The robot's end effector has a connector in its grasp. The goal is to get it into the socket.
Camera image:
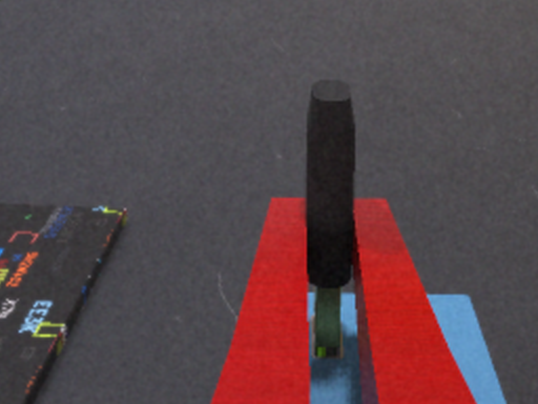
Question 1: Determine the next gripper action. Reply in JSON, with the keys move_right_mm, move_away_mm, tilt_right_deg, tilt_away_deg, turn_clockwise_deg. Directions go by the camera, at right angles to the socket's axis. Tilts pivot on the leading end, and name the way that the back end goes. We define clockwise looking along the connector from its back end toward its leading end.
{"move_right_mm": 0.1, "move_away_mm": 0.0, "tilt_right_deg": 0, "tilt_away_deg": 0, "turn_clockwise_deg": 0}

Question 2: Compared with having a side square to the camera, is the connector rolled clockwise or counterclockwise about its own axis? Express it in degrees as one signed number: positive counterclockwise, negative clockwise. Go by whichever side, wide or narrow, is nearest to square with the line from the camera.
3

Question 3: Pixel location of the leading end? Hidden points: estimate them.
[326, 327]

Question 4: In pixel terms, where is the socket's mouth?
[326, 335]

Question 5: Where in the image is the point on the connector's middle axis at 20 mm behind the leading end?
[328, 226]

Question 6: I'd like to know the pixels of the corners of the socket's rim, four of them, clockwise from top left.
[313, 316], [337, 316], [340, 357], [314, 356]

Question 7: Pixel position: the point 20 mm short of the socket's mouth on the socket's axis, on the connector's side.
[328, 235]

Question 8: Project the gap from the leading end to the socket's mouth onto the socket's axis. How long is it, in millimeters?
2 mm

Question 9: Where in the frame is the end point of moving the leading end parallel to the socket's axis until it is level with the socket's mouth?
[326, 336]

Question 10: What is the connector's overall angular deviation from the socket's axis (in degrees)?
0
